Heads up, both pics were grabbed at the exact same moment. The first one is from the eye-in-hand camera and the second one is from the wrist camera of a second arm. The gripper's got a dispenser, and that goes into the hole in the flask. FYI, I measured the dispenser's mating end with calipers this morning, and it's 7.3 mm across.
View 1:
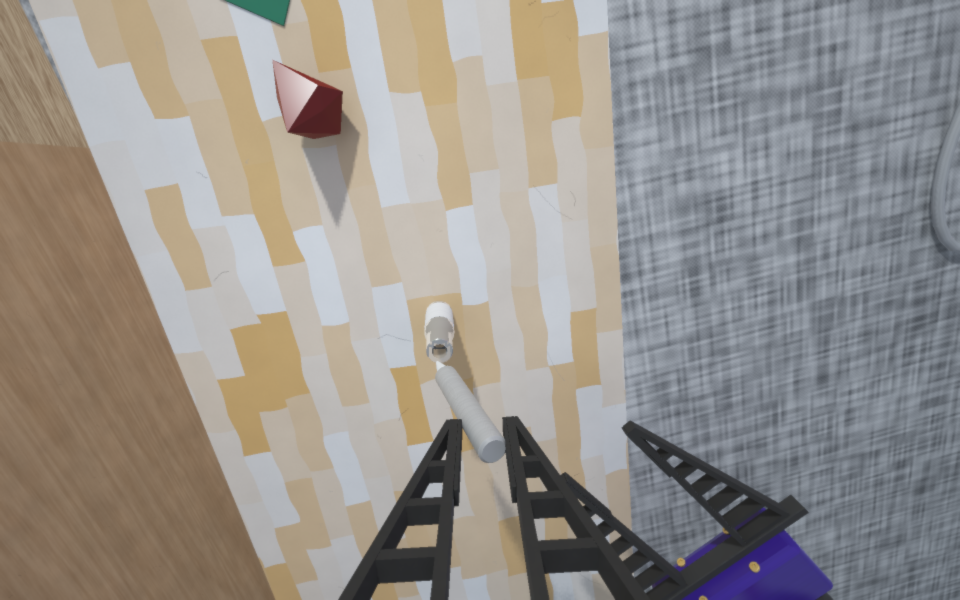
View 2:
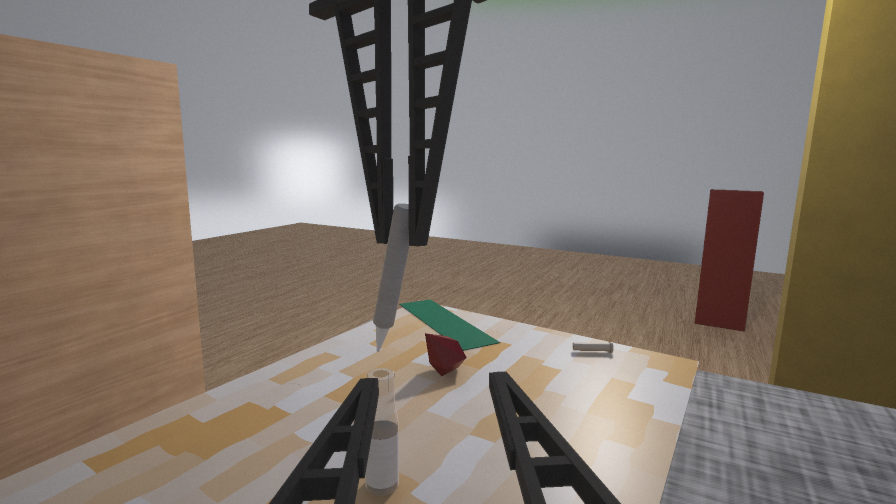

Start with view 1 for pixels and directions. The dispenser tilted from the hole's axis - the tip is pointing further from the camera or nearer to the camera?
Further
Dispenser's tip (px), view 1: (437, 362)
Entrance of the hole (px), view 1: (439, 351)
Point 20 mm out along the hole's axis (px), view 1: (439, 368)
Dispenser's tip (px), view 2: (377, 351)
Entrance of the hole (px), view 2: (380, 373)
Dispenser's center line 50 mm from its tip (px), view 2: (395, 259)
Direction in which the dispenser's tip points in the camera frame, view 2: [-0.21, 0.92, 0.33]
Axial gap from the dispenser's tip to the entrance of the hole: 11.9 mm
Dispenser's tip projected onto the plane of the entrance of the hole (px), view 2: (378, 373)
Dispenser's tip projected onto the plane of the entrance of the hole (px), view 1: (437, 352)
